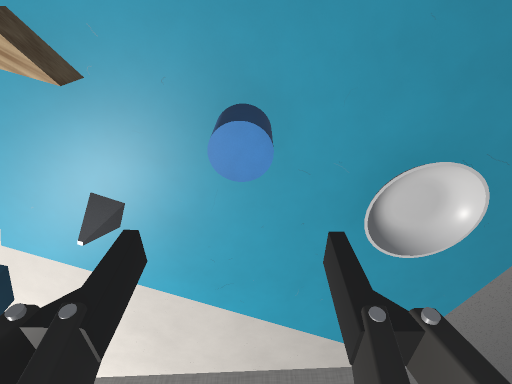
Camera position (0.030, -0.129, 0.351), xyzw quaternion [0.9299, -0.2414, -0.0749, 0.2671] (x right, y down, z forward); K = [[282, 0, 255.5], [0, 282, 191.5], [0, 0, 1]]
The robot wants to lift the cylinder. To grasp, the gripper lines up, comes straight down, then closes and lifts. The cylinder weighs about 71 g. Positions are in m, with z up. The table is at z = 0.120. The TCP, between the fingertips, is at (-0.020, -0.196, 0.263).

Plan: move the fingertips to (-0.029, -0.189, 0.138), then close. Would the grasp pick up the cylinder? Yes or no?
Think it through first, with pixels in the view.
Open fingertips: (183, 134) and (280, 135)
Their height above the table: 0.018 m
Way in: clear.
The fingers overlap it by 0.026 m from their tips.
Width at the pads: 0.047 m
Once gripped, the pads press on it head-on.
Weight: about 71 g
Center of mass: (242, 141), 0.004 m horizontally from the middle of where it's gripped
The pads can hold that.
Answer: Yes

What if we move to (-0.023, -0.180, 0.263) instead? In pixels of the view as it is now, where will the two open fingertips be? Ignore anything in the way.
(109, 223) and (302, 224)

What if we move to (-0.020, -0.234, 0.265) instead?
(195, 301) and (356, 302)

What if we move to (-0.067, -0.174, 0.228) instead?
(71, 205) and (215, 206)

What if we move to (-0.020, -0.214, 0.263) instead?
(170, 272) and (340, 274)
